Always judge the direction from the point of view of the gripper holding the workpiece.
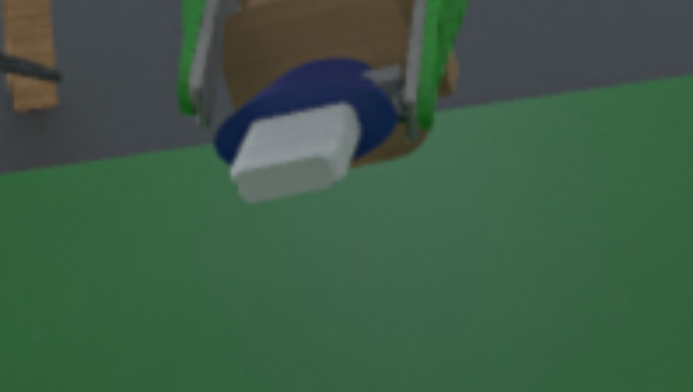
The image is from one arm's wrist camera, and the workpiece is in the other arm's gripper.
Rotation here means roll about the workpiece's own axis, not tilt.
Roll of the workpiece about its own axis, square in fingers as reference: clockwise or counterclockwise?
Clockwise
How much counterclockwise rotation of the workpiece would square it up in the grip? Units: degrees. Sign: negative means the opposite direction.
16.6
